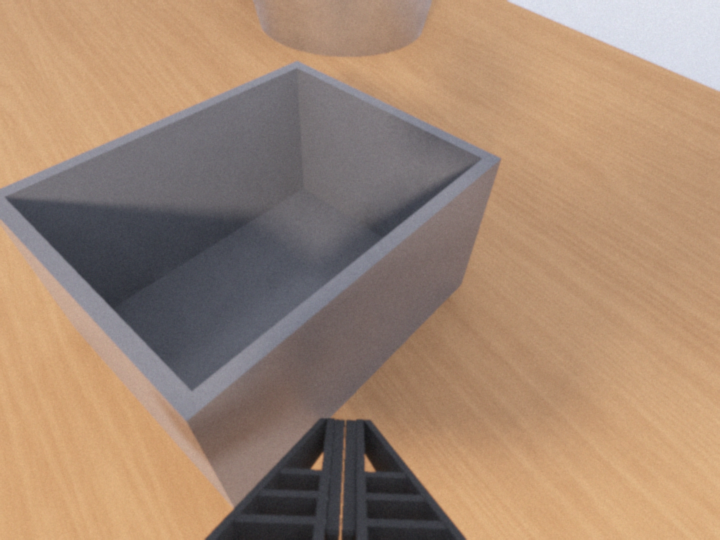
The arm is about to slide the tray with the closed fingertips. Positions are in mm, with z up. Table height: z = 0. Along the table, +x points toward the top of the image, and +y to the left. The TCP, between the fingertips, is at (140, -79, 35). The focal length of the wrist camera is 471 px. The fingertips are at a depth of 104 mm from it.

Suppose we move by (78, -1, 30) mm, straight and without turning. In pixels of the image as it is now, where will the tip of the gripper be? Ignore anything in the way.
(354, 120)

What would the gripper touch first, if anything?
The tray

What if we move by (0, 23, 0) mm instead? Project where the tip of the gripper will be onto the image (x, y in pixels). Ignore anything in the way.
(238, 432)
